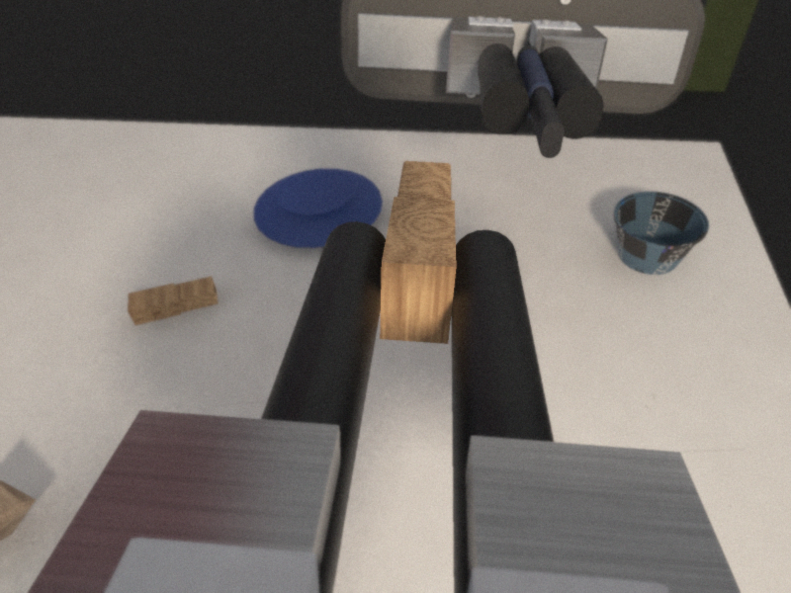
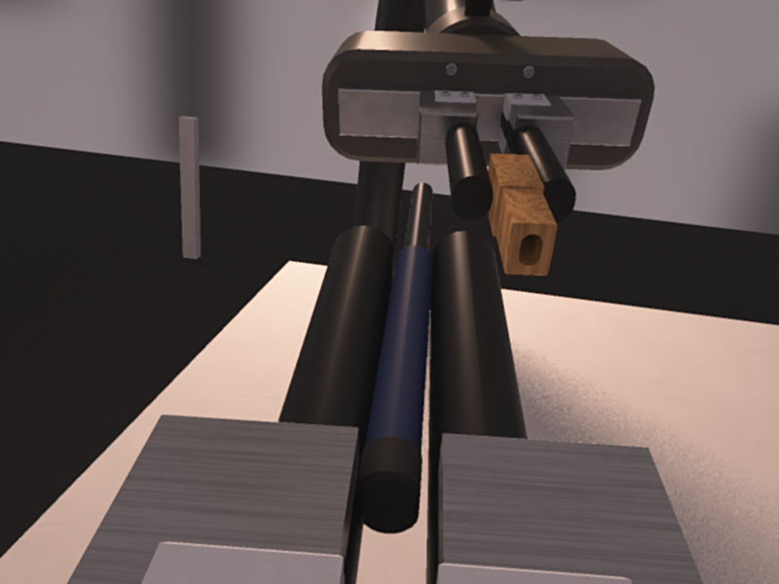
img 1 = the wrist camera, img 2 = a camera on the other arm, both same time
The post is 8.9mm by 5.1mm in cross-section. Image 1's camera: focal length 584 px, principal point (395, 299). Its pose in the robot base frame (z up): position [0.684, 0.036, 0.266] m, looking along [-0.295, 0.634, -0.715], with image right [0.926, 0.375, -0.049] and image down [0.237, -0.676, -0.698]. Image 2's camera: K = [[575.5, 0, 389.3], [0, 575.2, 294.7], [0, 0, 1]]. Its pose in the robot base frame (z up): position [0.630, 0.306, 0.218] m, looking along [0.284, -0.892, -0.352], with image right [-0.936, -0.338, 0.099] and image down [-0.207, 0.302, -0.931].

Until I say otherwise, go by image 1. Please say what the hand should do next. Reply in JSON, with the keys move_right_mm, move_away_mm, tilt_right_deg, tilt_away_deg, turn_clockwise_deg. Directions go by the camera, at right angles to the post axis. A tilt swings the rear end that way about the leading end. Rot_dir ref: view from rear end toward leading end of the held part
{"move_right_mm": 31.4, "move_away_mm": -9.9, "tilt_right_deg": -3, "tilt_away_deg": 0, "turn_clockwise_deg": 0}
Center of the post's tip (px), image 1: (551, 140)
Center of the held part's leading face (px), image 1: (425, 191)
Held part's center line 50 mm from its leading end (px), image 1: (416, 298)
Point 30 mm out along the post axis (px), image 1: (567, 188)
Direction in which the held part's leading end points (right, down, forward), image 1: [0.07, -0.55, 0.83]
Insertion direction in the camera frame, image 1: [0.12, -0.55, 0.83]
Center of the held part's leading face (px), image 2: (530, 250)
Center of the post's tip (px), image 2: (422, 199)
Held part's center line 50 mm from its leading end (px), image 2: (507, 180)
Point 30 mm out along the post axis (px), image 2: (426, 158)
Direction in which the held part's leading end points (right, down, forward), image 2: [-0.05, 0.54, -0.84]
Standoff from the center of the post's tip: 3 mm
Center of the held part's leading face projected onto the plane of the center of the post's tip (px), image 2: (531, 256)
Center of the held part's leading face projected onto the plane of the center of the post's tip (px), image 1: (426, 186)
